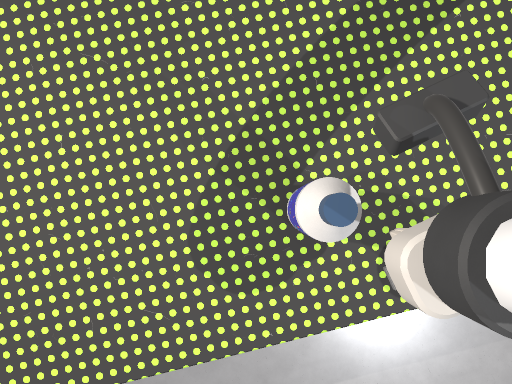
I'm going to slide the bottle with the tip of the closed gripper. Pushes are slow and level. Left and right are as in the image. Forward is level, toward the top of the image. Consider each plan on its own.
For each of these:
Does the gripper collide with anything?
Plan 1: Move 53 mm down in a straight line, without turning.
No
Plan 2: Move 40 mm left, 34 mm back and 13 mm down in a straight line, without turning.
No
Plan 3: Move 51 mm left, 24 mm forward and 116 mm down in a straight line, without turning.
Yes
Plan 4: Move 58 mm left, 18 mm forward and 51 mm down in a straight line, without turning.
Yes
